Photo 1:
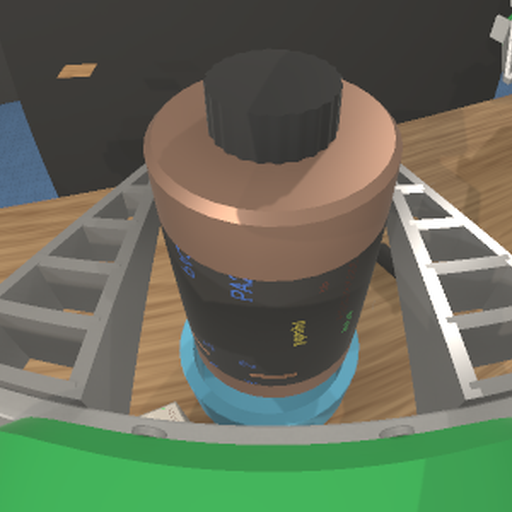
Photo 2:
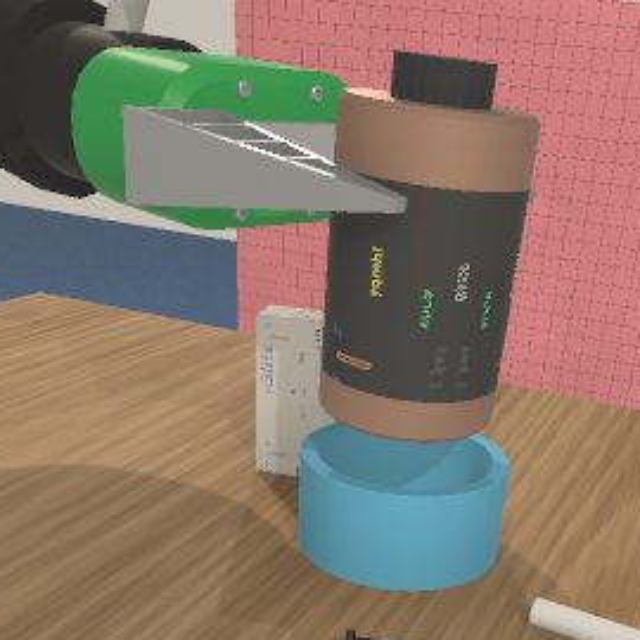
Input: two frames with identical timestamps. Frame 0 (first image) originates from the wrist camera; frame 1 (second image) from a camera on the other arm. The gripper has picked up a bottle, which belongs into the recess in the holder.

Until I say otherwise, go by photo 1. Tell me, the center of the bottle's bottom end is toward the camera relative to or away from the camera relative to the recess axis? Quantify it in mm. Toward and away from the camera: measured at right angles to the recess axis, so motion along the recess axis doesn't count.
1 mm toward

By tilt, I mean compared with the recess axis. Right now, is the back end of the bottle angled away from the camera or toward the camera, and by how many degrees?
Away from the camera, 2 degrees

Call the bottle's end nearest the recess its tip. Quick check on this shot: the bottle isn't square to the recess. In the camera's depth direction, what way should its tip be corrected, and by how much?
Away from the camera, 2°

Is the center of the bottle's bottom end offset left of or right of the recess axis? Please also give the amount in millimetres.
2 mm right

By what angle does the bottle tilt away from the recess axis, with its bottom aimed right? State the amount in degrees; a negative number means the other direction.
0

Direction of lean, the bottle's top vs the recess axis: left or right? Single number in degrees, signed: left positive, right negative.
0
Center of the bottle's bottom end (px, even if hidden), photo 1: (273, 328)
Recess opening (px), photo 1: (269, 343)
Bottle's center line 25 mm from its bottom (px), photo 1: (273, 295)
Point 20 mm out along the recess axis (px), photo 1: (268, 323)
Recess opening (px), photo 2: (405, 453)
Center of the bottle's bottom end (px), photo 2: (405, 410)
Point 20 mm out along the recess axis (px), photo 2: (410, 400)
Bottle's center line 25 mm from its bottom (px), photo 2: (413, 341)
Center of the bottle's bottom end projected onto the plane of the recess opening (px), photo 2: (401, 453)
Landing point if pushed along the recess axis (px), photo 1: (273, 344)
